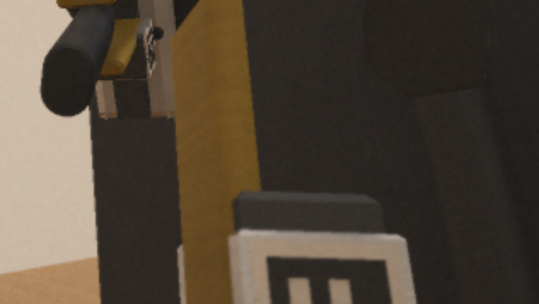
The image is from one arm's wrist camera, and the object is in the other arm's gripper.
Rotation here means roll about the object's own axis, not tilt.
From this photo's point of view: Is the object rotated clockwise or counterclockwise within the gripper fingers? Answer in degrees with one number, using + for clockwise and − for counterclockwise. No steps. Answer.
14

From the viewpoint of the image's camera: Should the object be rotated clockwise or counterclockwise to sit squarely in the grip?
counterclockwise

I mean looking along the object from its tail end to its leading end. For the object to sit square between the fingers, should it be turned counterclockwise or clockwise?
clockwise
